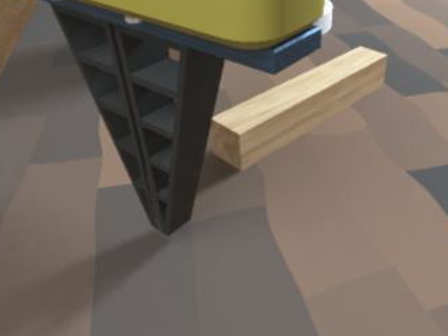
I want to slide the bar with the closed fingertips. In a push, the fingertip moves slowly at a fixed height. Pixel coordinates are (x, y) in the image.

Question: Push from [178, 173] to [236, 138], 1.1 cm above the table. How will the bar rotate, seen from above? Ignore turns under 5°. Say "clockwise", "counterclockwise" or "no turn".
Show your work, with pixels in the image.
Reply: In the image, it goes mostly right.
The center of mass is at [310, 98].
The push's line passes through the center of mass.
Pushing right, through the center of mass, slides it with almost no turn.
Answer: no turn
